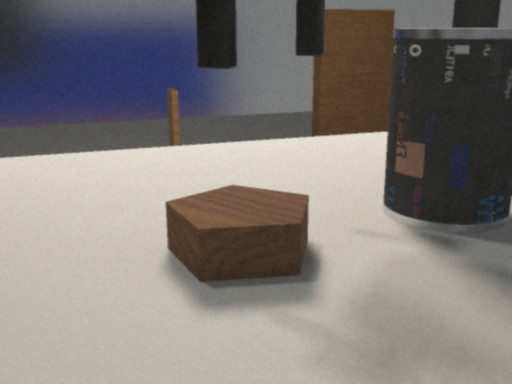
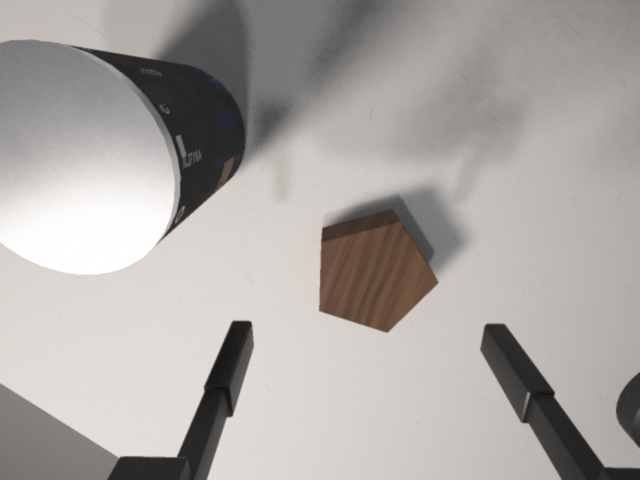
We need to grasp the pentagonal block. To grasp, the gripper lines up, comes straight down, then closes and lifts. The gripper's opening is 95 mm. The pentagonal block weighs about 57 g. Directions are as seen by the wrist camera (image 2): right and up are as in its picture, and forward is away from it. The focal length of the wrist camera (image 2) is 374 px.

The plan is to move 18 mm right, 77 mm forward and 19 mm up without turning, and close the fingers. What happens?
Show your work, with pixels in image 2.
Open fingertips: [303, 273] and [457, 274]
Their height above the table: 17 mm
Way in: clear.
The fingers overlap it by 9 mm from their tips.
Width at the pads: 71 mm
Once gripped, the pads press on it head-on.
Weight: about 57 g
Center of mass: [370, 270], 3 mm horizontally from the middle of where it's gripped
The pads can hold that.
Answer: It's held firmly, and lifts cleanly.
